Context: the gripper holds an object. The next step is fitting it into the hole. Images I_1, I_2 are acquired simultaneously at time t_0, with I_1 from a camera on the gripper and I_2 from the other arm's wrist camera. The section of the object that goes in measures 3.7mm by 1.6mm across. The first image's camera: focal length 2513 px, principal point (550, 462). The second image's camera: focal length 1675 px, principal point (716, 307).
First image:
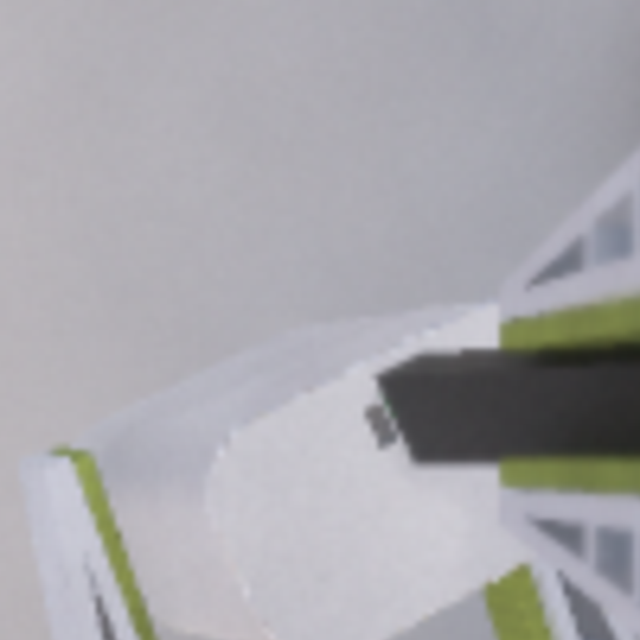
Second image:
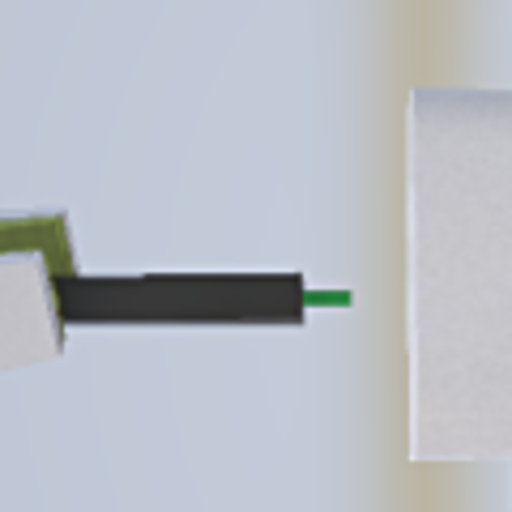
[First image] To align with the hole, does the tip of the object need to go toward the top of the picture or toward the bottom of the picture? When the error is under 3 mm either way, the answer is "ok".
ok
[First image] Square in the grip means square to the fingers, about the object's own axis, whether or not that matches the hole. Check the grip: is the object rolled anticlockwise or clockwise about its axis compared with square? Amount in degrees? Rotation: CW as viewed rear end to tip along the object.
Unclear from this view: somewhere between 5° anticlockwise and 41° anticlockwise. A closer look or another angle would help.
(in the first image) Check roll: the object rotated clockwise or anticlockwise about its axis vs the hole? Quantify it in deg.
Can't tell exactly from this view: probably between 29° clockwise and 7° anticlockwise. A closer look or another angle would help.
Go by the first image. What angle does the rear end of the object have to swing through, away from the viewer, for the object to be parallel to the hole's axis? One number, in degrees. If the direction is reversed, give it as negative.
0
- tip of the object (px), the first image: (397, 410)
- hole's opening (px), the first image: (380, 425)
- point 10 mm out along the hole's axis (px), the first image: (423, 424)
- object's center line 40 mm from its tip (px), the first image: (599, 402)
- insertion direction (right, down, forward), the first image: [-0.42, 0.00, 0.91]
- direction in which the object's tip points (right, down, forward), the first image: [-0.42, -0.01, 0.91]
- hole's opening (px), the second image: (409, 295)
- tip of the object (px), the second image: (352, 298)
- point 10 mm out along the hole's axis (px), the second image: (312, 296)
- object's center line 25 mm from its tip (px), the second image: (104, 301)
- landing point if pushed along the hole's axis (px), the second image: (408, 298)
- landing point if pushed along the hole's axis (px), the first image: (372, 411)
